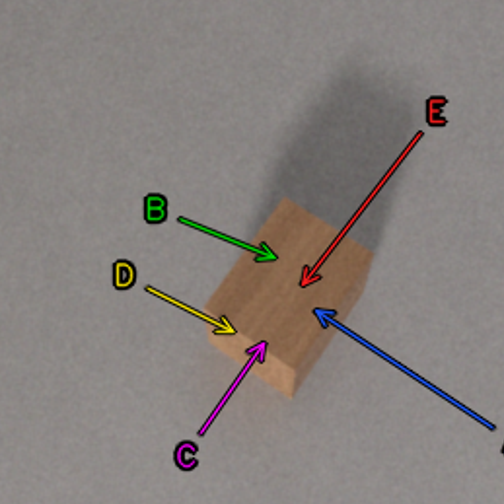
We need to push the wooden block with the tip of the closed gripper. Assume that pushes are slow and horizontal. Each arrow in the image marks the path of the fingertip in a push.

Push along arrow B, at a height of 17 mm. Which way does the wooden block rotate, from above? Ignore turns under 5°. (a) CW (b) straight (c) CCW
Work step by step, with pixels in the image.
The push goes from (180, 219) to (274, 257).
In the image, it goes mostly right.
The center of mass is at (288, 299).
The push's line passes above the center of mass.
Pushing right, above the center of mass, turns it clockwise.
Answer: a
